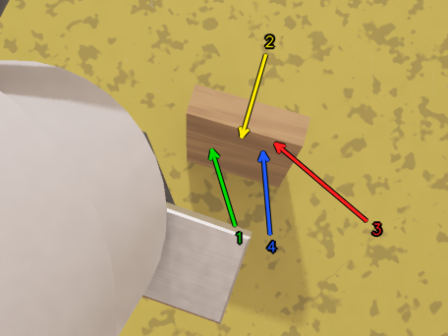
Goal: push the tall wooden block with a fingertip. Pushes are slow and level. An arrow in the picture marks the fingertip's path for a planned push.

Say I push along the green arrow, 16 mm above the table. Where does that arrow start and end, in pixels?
From (234, 225) to (212, 150)

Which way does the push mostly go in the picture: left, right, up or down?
up

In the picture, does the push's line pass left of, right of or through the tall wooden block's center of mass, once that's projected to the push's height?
Left of it

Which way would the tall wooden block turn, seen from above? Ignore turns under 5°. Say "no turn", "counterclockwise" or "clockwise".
clockwise
